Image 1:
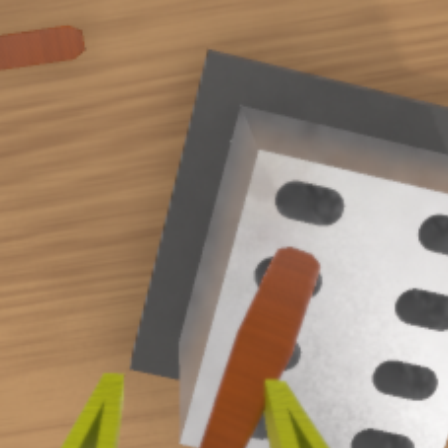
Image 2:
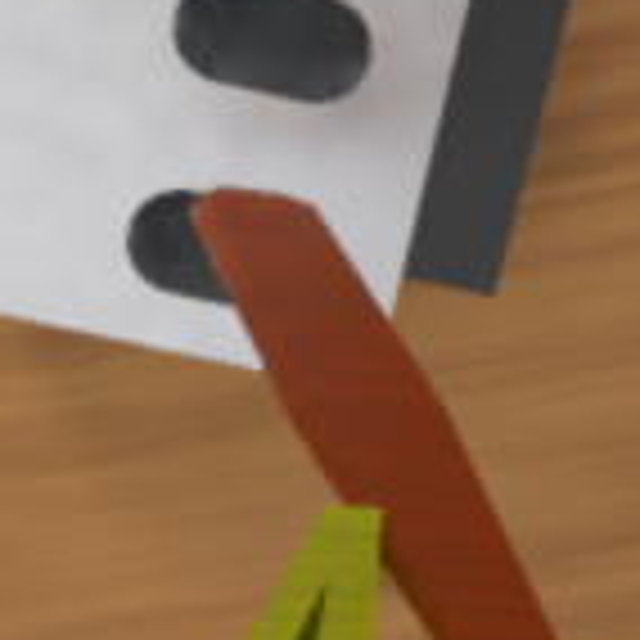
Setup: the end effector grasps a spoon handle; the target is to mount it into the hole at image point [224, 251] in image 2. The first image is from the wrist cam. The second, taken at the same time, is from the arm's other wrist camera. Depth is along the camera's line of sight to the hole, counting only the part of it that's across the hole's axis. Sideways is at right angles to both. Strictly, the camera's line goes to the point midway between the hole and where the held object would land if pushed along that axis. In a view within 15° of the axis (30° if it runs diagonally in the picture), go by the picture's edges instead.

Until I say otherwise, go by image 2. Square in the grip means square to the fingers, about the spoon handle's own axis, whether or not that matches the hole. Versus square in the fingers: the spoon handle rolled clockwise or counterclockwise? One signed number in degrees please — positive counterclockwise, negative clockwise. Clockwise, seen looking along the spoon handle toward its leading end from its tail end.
-11
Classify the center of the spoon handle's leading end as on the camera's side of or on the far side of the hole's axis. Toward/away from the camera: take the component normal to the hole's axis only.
camera's side
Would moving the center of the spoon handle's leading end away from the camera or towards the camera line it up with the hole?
away
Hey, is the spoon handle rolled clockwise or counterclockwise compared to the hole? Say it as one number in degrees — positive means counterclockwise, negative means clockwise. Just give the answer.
-1
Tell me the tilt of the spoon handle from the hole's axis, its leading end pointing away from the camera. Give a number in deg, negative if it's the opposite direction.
8
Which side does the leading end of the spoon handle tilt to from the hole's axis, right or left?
left
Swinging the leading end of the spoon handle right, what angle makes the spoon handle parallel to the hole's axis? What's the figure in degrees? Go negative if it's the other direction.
16
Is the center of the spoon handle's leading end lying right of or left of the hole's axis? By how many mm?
right, 0.6 mm
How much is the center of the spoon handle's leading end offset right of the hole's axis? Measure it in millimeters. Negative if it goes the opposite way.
0.6
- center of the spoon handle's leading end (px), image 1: [300, 254]
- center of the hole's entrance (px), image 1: [309, 203]
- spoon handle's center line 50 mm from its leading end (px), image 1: [256, 361]
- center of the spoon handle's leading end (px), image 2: [247, 200]
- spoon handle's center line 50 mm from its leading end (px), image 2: [395, 461]
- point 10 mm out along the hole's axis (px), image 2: [208, 299]
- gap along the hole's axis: 10.5 mm
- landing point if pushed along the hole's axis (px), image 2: [262, 155]
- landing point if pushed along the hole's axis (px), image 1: [294, 238]
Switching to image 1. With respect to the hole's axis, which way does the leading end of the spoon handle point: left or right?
right
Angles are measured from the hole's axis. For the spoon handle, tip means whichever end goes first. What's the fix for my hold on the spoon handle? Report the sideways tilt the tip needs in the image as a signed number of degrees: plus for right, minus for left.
-17°
